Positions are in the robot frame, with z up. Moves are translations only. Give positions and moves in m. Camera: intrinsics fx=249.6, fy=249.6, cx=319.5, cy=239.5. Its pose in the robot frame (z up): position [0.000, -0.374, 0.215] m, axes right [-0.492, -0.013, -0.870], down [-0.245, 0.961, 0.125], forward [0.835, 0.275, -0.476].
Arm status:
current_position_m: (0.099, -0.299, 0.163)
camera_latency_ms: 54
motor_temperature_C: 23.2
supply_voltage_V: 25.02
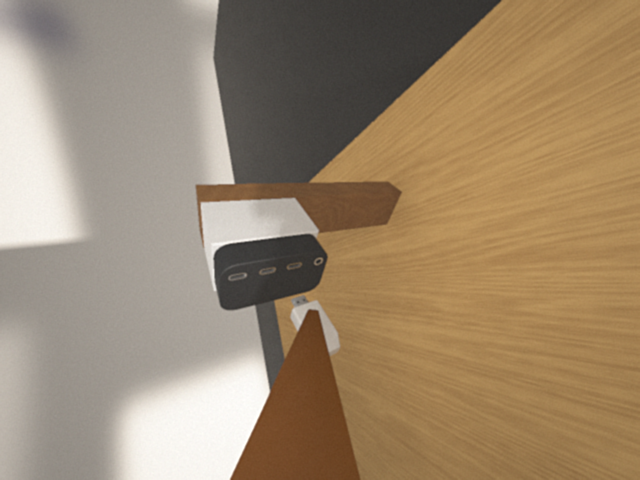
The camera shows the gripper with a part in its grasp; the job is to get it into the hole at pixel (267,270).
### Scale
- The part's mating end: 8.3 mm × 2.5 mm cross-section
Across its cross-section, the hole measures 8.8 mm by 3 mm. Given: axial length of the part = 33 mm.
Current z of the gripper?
0.163 m
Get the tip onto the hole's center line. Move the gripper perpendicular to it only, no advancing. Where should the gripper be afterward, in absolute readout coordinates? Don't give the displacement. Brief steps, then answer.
Now at (0.099, -0.299, 0.163)
Move by (0.003, 0.006, 0.007)
x: 0.099 + 0.003 = 0.102
y: -0.299 + 0.006 = -0.293
z: 0.163 + 0.007 = 0.170
Answer: (0.102, -0.293, 0.170)
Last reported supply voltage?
25.02 V
